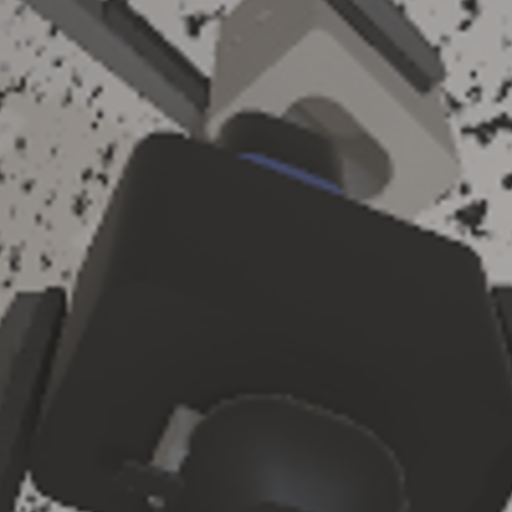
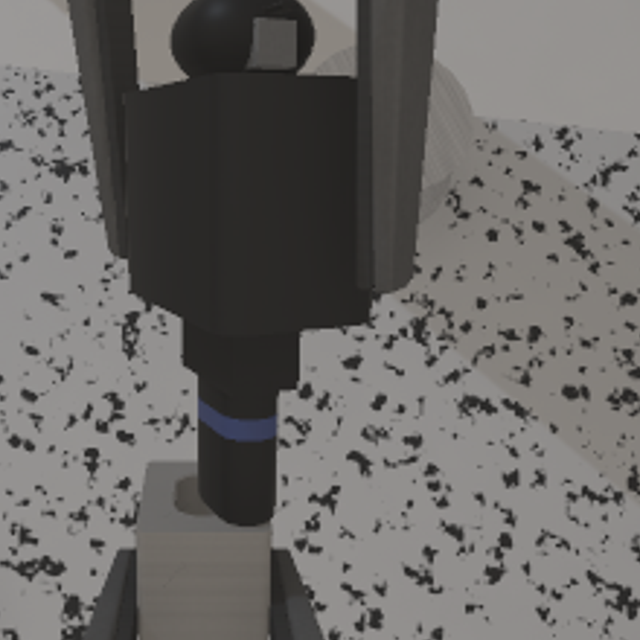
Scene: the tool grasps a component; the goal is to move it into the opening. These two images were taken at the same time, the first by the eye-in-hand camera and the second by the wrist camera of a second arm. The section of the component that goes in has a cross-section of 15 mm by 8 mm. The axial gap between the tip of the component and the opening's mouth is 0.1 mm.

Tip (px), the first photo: [279, 151]
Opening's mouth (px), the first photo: [335, 151]
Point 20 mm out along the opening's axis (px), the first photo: [343, 234]
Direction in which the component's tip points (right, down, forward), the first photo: [-0.02, -0.32, 0.95]
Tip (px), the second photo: [235, 505]
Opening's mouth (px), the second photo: [203, 492]
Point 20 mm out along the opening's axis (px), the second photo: [203, 362]
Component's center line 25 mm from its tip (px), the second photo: [237, 333]
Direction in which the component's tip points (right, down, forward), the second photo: [0.00, 0.96, 0.27]
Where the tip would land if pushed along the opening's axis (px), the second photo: [235, 505]
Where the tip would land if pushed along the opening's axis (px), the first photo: [279, 150]
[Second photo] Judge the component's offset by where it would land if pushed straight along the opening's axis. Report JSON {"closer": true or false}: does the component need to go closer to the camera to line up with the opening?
{"closer": false}
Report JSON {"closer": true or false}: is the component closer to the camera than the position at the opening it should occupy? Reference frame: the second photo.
{"closer": true}
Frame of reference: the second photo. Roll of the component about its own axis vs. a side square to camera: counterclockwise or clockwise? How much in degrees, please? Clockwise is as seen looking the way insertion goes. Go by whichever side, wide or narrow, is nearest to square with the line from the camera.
25 degrees counterclockwise
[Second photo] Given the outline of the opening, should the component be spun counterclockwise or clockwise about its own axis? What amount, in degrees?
23 degrees clockwise
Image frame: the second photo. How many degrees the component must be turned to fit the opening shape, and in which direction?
23° clockwise
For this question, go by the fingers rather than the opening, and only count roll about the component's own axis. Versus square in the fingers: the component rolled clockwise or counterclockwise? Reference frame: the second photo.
Clockwise
